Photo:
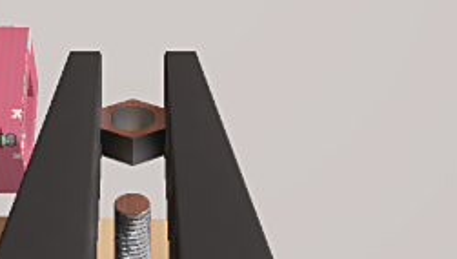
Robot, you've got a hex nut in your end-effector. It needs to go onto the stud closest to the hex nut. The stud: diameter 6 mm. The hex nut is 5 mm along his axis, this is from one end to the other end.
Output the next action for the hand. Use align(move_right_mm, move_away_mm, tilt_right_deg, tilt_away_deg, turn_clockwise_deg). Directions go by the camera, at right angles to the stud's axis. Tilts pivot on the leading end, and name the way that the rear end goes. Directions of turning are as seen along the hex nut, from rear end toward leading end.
align(0.0, 0.5, 0, -1, 0)
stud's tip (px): (132, 203)
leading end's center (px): (132, 146)
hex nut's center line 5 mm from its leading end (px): (132, 118)
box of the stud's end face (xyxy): [113, 192, 150, 215]
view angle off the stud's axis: 53°
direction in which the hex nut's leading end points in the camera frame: [0.00, 0.93, 0.38]
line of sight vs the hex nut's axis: 57°
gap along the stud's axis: 10.8 mm
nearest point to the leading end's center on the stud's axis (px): (132, 145)
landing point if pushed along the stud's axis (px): (132, 205)
